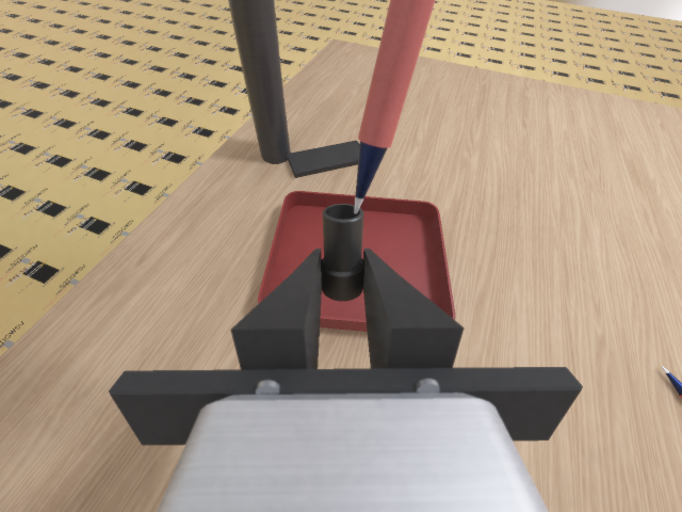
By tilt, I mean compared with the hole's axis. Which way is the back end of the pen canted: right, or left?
It's canted right.
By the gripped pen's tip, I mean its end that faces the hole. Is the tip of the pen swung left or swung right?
It's swung left.
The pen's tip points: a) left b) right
a
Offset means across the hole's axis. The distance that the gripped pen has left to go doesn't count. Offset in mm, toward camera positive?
1.5 mm
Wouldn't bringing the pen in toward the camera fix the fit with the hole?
No
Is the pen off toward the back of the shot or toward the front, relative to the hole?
Toward the front
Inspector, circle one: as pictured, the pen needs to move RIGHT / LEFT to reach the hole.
Left
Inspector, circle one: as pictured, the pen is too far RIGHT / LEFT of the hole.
Right
